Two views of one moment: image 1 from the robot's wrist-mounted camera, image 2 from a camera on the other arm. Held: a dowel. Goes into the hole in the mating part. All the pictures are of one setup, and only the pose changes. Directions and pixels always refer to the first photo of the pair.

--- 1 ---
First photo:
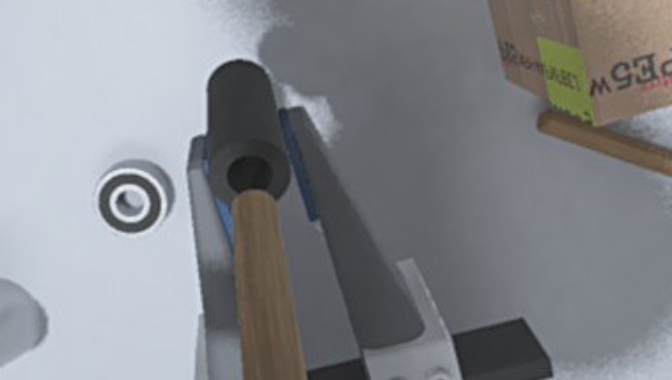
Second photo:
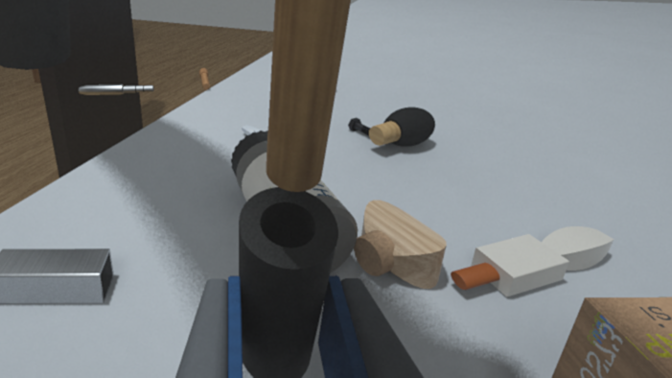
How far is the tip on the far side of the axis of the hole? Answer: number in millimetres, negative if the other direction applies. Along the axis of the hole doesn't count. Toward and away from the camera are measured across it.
0
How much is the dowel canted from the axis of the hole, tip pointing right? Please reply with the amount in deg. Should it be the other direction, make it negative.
0
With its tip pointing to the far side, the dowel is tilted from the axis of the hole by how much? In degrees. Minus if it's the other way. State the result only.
0
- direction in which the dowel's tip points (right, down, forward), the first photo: [-0.01, -0.46, 0.89]

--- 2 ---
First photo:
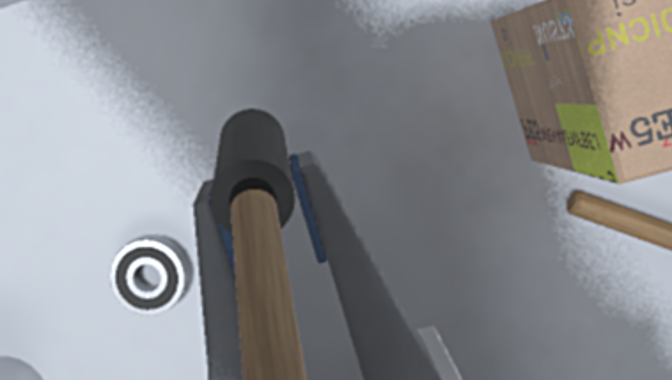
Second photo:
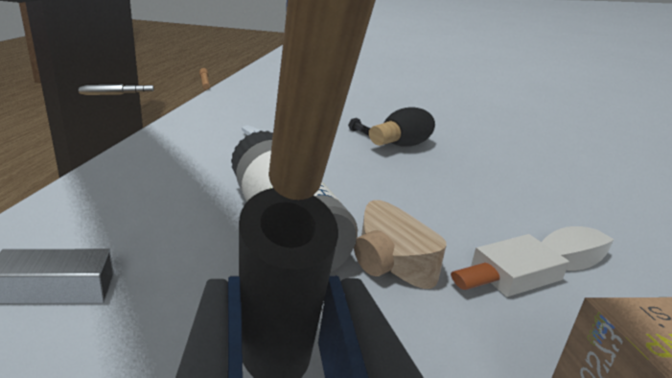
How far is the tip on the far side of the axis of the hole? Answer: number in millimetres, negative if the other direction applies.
-2
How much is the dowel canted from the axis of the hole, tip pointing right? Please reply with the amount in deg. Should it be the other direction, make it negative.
-3
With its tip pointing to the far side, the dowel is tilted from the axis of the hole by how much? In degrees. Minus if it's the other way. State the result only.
-12
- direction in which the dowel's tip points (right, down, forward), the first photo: [-0.01, -0.46, 0.89]

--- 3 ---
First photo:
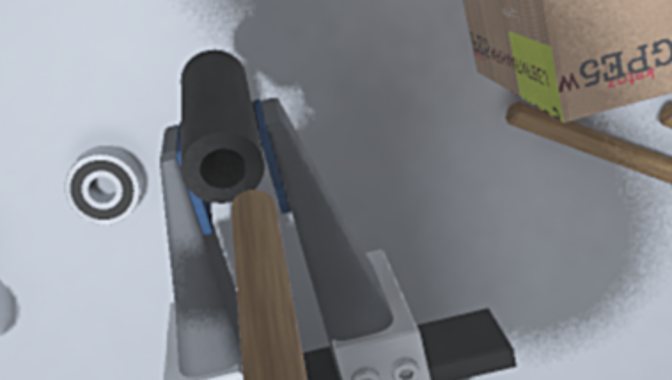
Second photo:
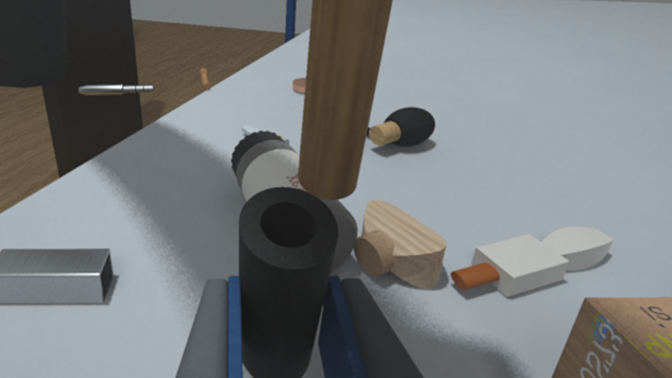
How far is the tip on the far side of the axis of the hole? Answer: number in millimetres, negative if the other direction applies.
1
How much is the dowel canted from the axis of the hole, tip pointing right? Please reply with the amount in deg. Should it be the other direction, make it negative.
1
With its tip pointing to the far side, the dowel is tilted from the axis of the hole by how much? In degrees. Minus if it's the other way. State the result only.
2
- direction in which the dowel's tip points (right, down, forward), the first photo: [-0.01, -0.46, 0.89]

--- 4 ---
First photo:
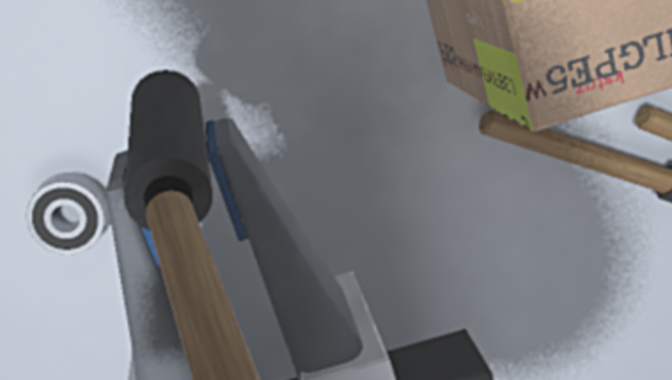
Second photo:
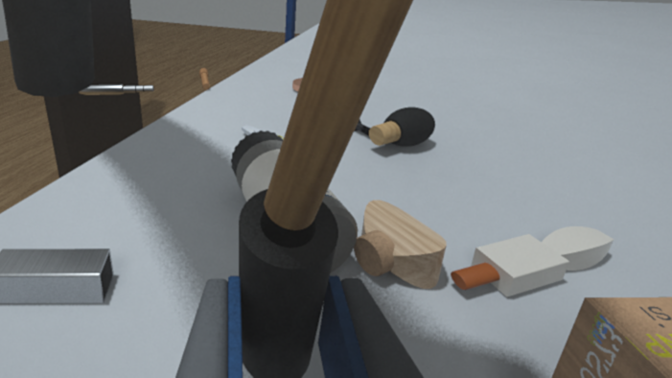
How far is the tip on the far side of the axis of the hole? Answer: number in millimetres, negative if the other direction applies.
0
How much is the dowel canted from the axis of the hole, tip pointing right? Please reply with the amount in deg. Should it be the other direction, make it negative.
-9
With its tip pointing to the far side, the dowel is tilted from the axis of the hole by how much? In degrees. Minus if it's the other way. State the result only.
0
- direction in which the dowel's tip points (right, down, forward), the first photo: [-0.23, -0.45, 0.86]

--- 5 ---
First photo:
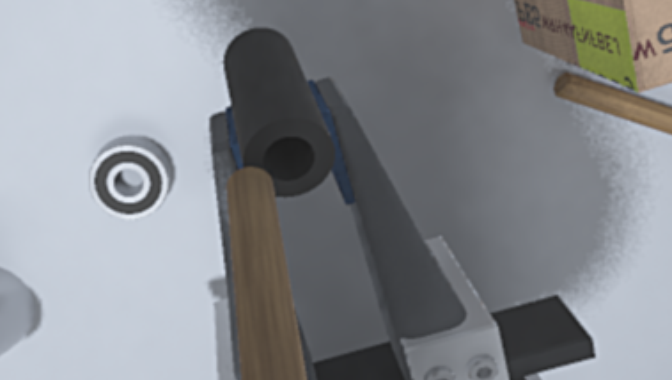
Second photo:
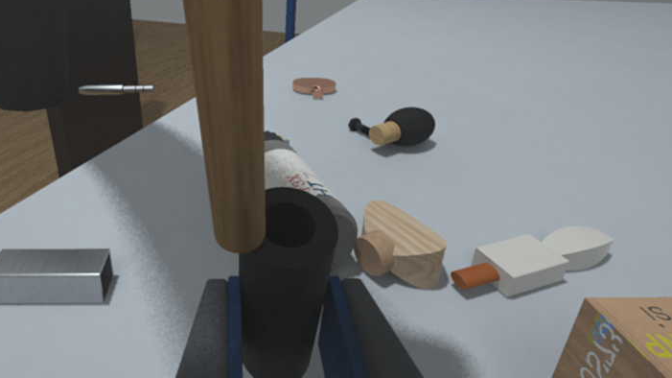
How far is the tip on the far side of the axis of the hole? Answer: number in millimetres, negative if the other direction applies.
2
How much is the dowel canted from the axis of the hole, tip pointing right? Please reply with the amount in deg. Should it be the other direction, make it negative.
3
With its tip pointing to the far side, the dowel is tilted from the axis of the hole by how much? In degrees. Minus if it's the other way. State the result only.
-1
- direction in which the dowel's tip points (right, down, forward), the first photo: [-0.02, -0.53, 0.85]

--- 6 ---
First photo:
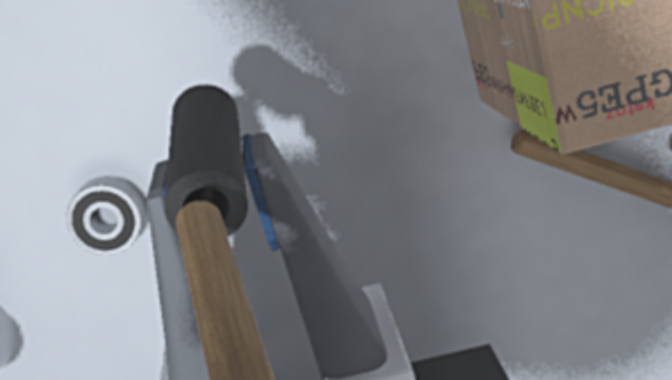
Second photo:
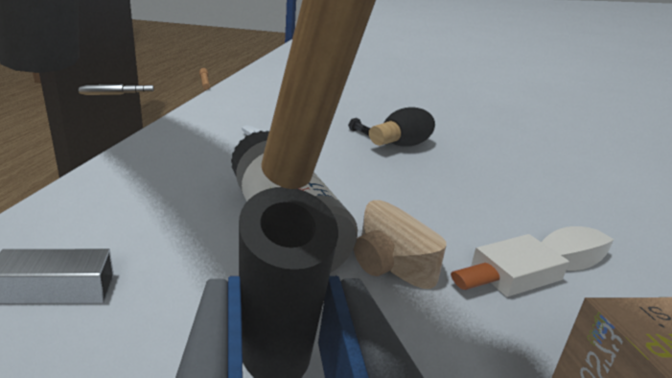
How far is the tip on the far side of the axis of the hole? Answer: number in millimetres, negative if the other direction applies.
-3
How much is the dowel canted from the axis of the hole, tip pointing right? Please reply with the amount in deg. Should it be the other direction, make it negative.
-8
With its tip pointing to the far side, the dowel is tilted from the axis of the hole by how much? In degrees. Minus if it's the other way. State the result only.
2
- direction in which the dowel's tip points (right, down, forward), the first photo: [-0.15, -0.42, 0.89]
